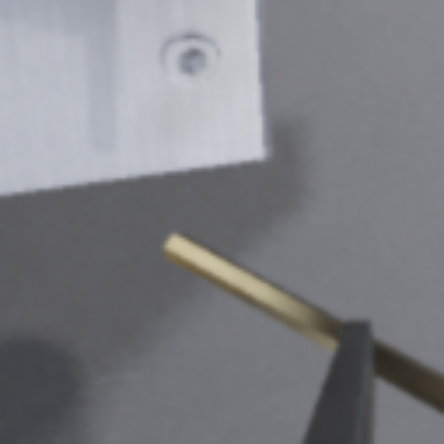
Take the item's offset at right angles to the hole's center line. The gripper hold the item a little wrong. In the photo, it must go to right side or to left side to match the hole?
Right side
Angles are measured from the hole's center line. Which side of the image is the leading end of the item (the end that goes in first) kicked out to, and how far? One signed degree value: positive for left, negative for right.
33°
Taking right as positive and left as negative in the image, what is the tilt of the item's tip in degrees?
-33°
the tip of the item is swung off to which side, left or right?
left
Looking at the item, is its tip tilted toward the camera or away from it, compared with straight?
away
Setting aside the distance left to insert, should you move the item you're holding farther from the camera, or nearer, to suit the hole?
Nearer
